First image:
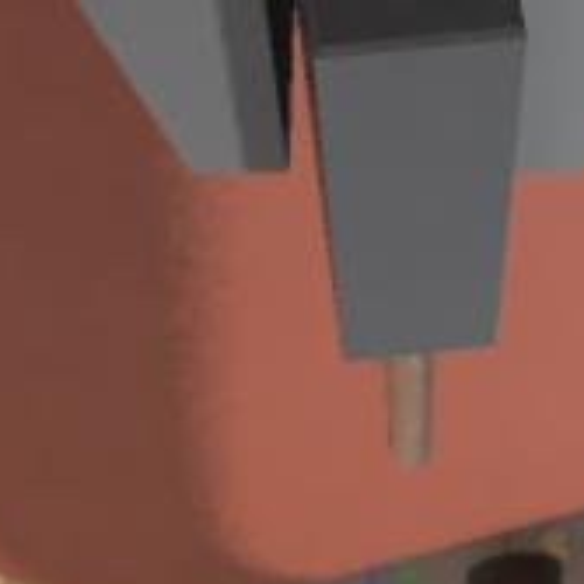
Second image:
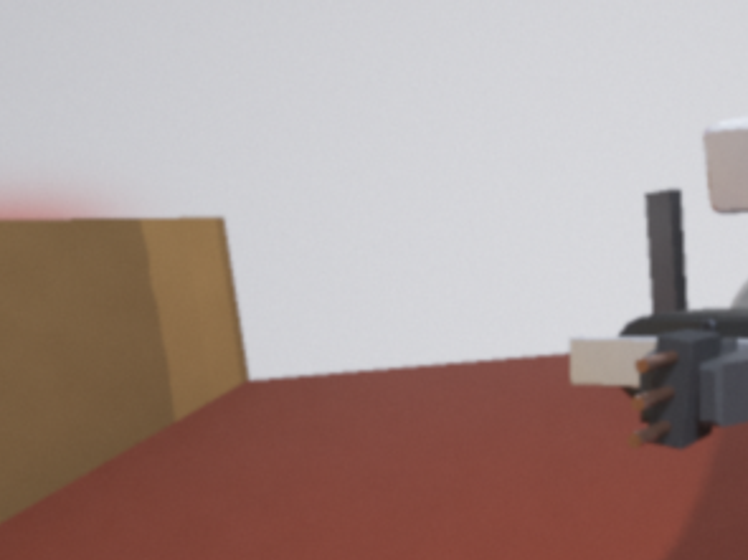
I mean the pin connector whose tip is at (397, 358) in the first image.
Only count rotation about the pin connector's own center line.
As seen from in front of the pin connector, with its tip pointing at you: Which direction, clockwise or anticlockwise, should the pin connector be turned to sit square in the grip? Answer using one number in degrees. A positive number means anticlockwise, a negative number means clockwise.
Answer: +7.5
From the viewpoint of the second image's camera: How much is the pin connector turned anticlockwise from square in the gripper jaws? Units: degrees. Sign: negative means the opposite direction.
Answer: -7.5
